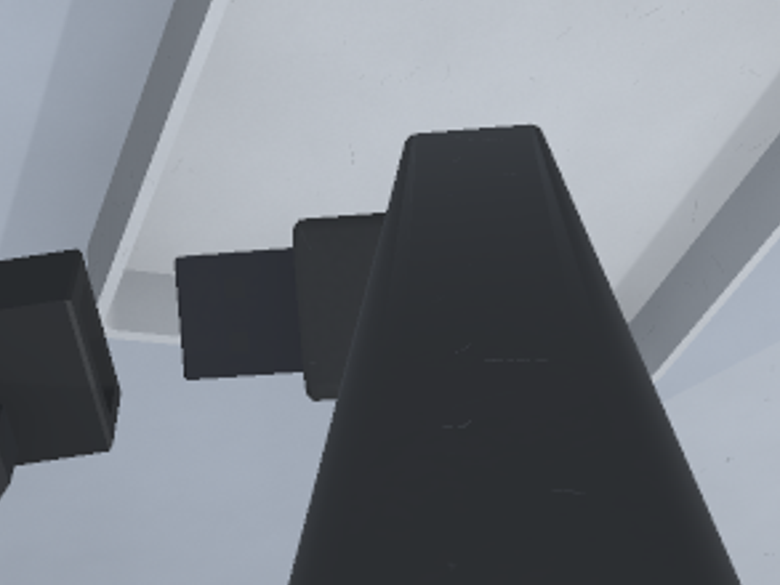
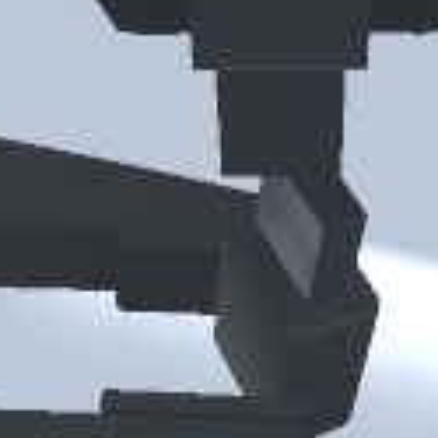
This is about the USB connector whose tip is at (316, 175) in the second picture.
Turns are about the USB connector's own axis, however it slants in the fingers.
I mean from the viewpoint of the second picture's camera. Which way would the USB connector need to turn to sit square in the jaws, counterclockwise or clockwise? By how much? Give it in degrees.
27° clockwise
